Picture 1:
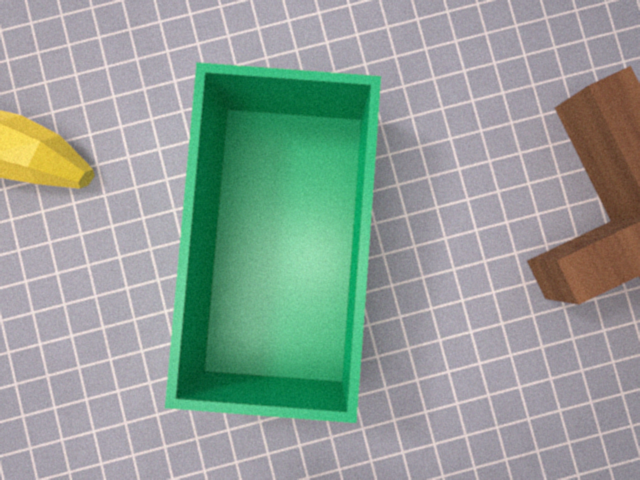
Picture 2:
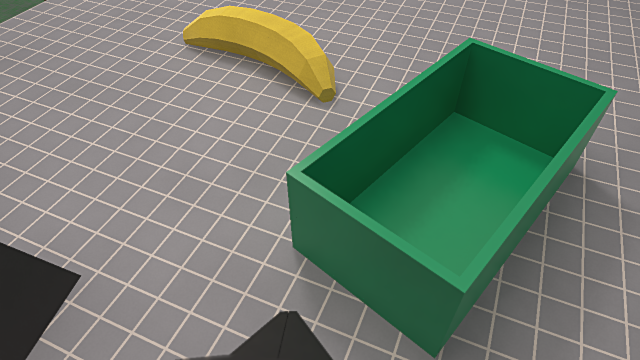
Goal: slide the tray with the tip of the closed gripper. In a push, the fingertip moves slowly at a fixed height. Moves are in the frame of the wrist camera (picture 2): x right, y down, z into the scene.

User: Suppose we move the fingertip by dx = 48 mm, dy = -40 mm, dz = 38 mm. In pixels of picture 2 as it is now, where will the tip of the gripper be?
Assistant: [416, 195]

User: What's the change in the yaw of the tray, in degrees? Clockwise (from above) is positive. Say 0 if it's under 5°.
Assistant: 0
